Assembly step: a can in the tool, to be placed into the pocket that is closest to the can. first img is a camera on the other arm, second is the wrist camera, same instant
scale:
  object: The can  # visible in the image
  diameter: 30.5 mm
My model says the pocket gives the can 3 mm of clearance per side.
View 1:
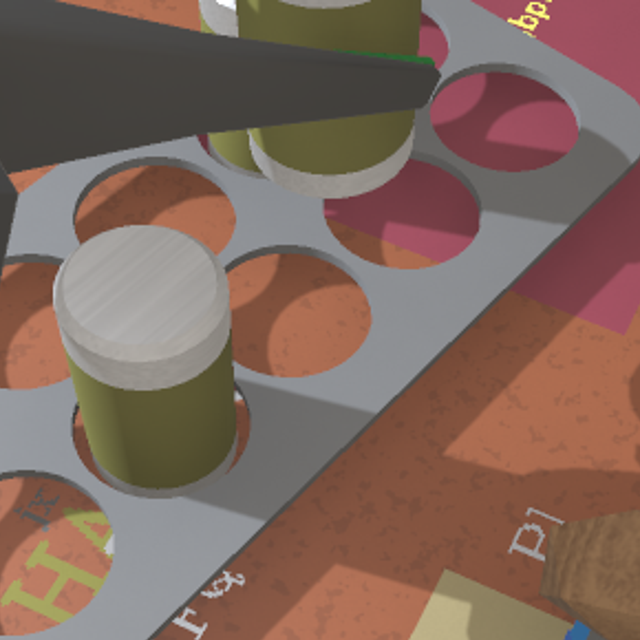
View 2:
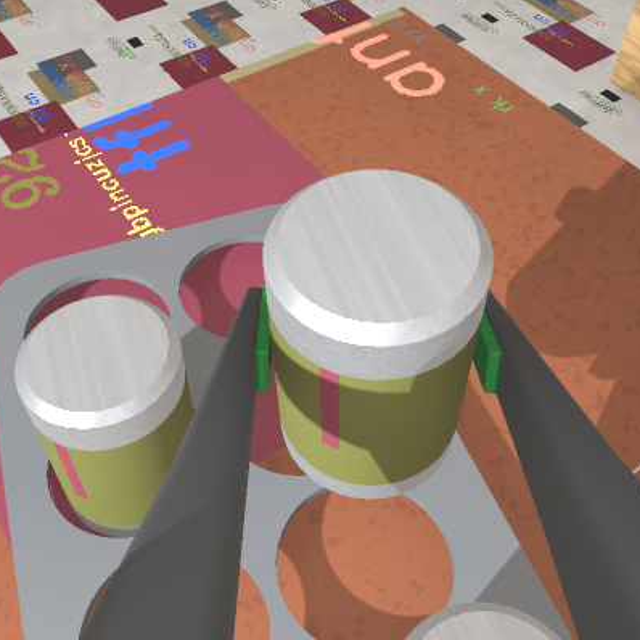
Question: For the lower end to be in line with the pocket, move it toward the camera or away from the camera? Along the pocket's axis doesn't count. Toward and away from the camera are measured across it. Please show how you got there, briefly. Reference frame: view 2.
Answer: View 2: lower end at (367, 421), pocket at (365, 560)
View 1: lower end at (331, 146), pocket at (288, 309)
Let g be the gap along the axis, d the offset away from view 2's camera, and s the offset to the right in view 2
s ≈ -2.8 mm
In view 2 it looks 23.0 mm out along the axis: 0.38 g + 0.93 d + 0.02 s = 23.0
In view 1 it looks 29.6 mm out along the axis: 0.65 g + 0.26 d - 0.71 s = 29.6
Solving: g = 38.9 mm, d = 8.9 mm
So: Toward
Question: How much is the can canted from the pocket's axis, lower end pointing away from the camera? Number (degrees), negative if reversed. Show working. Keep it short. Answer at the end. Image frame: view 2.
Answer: If it were straight, the can would be seen about 31° from end-on
It's seen about 28° from end-on
Its top leans 31 - 28 = 3° toward the camera, so its lower end points away from the camera
So: 3
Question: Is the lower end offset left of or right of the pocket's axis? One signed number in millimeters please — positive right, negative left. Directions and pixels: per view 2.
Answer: -2.8
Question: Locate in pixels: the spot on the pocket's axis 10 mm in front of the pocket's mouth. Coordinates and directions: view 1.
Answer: (289, 276)
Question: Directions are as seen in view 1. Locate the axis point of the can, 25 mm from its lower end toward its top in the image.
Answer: (329, 25)
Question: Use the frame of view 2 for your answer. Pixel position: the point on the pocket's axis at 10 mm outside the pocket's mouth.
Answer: (367, 540)
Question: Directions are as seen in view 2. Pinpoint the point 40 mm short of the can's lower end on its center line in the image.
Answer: (375, 282)
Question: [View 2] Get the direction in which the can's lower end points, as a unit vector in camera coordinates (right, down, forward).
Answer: [0.01, 0.64, 0.77]
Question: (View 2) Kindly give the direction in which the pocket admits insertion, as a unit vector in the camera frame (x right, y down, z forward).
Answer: [-0.02, 0.68, 0.73]
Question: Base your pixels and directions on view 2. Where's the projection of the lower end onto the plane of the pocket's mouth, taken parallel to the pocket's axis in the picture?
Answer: (357, 516)
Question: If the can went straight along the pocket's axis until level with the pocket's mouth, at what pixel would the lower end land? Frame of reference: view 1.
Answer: (323, 289)
